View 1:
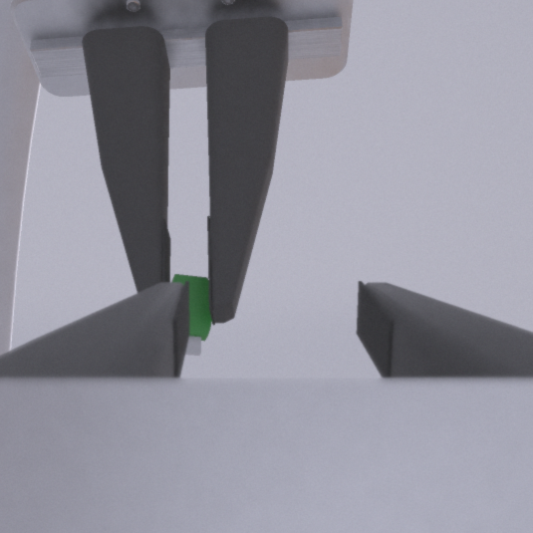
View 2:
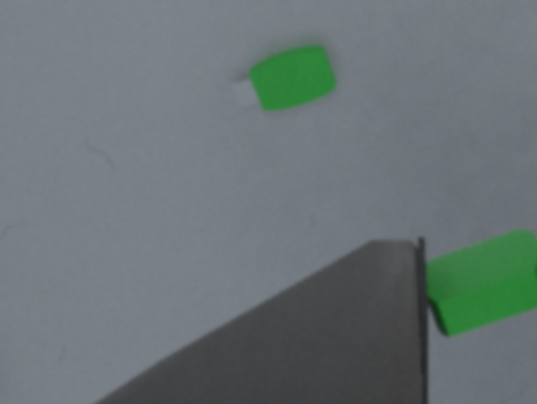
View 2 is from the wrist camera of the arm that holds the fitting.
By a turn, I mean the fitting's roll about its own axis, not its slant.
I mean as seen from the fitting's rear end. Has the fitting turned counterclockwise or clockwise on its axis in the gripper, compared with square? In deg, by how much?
19° counterclockwise
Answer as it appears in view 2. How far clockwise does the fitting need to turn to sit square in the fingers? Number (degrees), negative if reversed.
19
